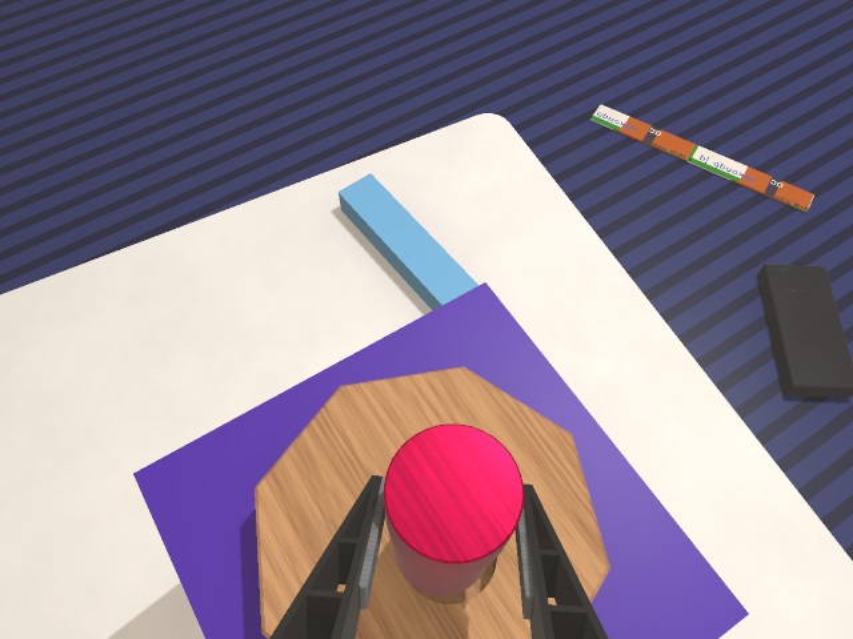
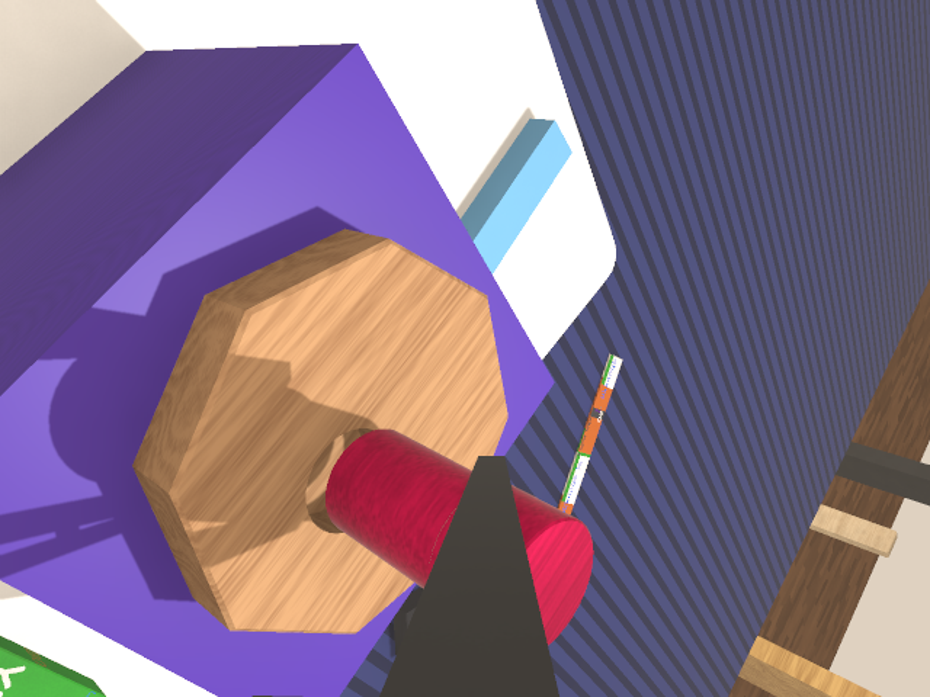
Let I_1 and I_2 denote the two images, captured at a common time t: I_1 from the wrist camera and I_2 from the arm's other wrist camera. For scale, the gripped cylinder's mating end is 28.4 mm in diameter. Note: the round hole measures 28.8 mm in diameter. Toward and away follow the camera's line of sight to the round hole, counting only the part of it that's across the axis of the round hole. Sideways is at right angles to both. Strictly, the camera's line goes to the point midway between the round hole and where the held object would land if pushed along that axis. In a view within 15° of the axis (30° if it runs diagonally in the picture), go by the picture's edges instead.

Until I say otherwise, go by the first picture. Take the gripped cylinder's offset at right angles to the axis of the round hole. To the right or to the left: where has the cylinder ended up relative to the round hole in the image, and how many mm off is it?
To the left, 2 mm
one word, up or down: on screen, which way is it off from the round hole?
up
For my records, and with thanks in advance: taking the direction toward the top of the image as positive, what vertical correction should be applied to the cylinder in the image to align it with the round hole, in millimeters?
-1 mm
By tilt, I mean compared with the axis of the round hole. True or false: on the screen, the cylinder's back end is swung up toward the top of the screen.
False
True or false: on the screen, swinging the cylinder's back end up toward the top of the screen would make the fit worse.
False
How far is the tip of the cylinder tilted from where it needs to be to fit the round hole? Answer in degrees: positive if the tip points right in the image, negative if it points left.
-2°
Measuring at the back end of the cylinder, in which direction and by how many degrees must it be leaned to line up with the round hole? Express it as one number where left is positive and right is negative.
+2°
